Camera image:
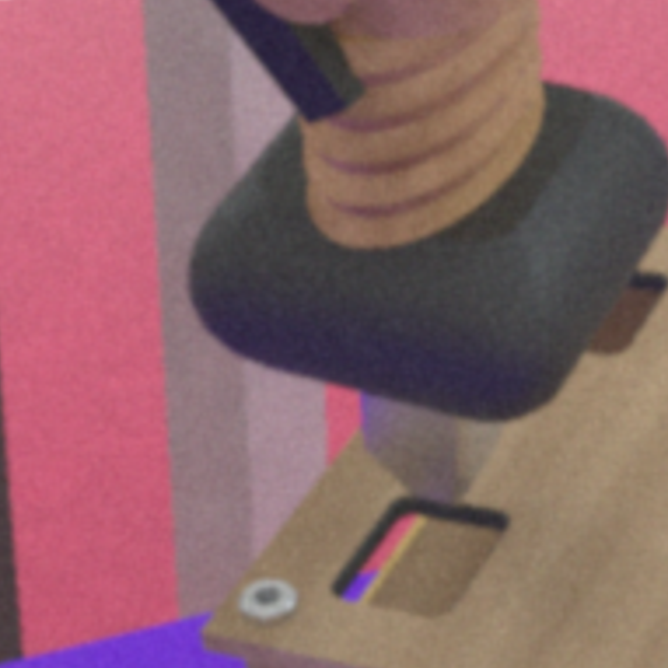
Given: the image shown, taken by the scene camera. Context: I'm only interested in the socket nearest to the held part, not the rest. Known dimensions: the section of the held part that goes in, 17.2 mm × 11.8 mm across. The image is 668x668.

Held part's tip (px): [449, 474]
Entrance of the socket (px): [421, 553]
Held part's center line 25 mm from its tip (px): [437, 292]
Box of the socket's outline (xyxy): [328, 494, 511, 616]
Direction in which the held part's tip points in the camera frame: [0.14, 0.79, 0.59]
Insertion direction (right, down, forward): [0.17, 0.86, 0.48]
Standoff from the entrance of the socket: 5 mm
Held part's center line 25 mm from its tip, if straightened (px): [424, 275]
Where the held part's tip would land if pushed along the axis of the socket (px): [453, 508]
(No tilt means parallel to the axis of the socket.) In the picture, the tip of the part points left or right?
left
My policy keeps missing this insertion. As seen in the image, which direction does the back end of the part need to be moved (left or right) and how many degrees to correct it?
Left, 2 degrees
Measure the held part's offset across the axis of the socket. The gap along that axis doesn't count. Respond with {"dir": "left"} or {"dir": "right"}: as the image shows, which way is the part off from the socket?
{"dir": "right"}
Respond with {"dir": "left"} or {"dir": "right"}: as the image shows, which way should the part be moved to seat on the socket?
{"dir": "left"}
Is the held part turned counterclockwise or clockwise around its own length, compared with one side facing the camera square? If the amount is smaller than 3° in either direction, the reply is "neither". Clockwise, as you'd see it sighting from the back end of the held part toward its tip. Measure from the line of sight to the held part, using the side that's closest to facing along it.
Clockwise
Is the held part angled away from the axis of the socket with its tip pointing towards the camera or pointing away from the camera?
Away
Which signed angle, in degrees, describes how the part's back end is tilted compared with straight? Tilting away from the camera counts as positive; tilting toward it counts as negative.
-8°
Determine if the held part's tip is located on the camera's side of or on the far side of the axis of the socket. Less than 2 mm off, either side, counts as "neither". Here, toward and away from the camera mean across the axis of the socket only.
Far side
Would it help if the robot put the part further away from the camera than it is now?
No
